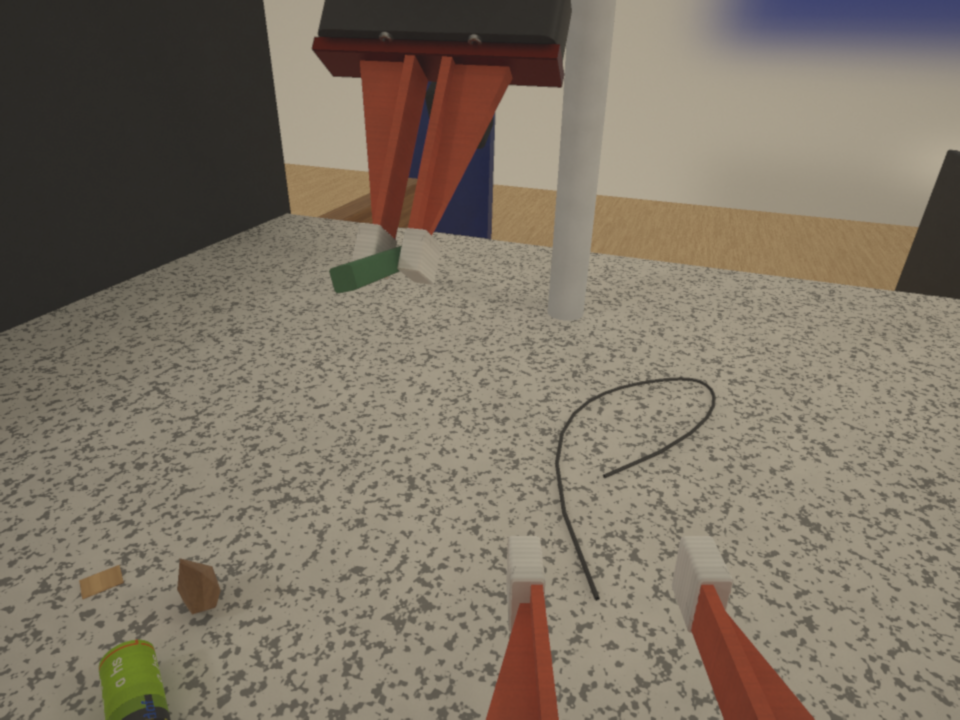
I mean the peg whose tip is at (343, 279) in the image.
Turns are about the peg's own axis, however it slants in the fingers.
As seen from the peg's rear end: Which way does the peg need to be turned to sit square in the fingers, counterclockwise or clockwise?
counterclockwise
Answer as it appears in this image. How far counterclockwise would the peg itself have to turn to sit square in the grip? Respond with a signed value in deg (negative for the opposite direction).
-17
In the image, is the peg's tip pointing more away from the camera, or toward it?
toward
